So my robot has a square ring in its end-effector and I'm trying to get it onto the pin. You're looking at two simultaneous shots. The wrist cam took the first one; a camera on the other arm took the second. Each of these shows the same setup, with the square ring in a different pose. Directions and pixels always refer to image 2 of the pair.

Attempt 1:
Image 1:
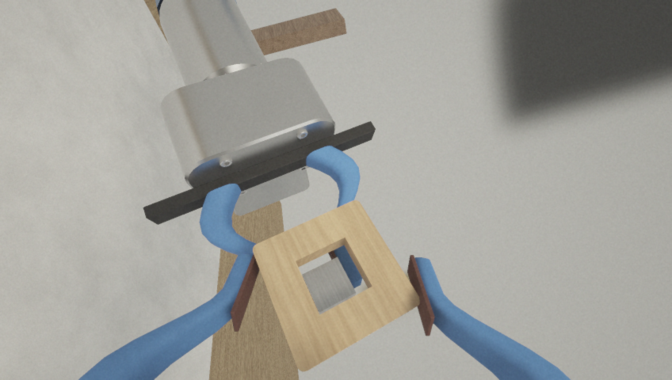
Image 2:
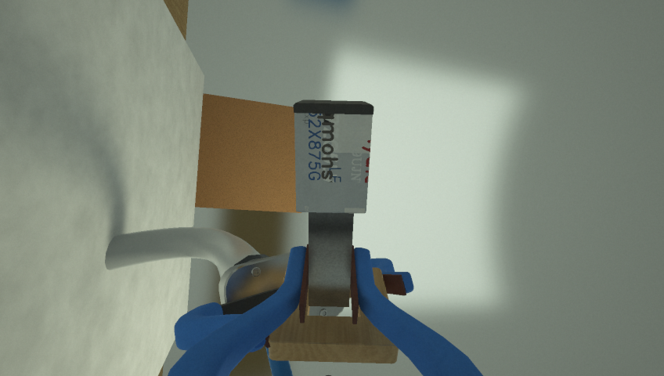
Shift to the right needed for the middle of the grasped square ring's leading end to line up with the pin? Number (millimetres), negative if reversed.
-1.9
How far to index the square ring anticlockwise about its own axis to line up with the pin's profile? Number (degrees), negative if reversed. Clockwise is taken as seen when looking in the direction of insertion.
0.0
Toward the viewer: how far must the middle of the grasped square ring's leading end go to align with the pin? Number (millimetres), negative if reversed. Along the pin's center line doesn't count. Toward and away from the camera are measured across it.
-0.2
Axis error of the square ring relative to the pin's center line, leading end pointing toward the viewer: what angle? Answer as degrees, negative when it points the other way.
0.0

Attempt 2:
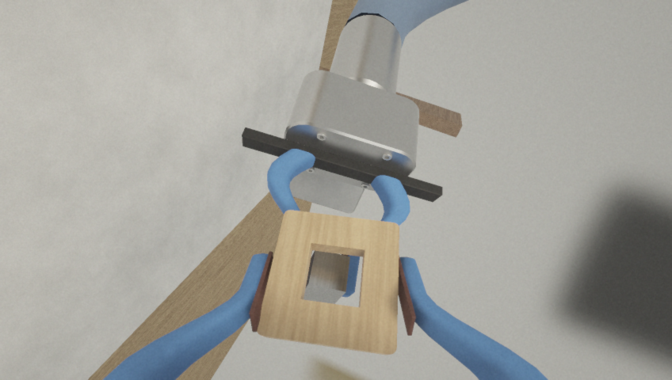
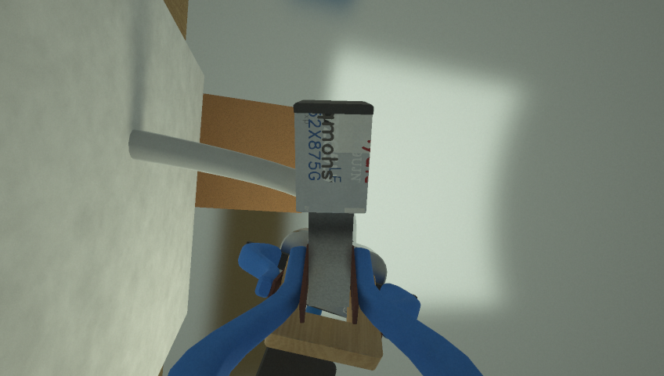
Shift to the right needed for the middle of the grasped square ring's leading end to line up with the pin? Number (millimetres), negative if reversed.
-0.3
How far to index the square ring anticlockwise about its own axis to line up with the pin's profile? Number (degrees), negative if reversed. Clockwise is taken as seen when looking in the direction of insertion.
-1.8
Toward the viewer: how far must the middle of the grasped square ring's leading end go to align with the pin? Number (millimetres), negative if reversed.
6.8
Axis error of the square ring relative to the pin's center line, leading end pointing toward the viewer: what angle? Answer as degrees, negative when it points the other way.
8.2

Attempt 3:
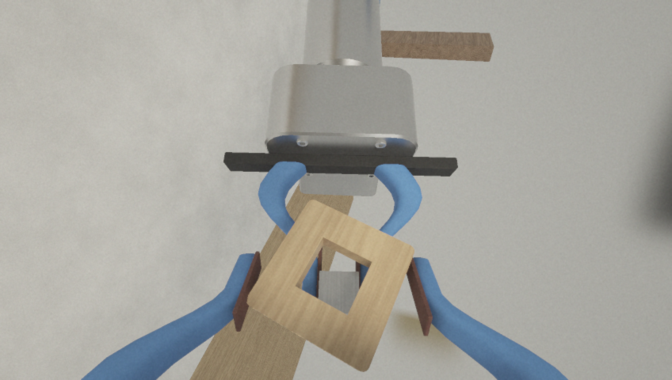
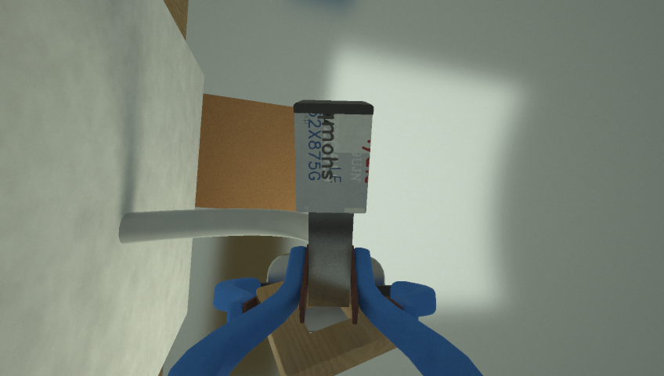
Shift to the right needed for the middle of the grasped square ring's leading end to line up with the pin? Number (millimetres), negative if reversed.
1.9
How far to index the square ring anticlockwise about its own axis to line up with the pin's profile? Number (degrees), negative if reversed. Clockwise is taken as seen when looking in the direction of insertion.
26.1
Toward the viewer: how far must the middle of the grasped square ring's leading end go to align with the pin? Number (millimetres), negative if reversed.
-3.5
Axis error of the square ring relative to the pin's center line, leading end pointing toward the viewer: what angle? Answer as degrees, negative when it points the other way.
0.5
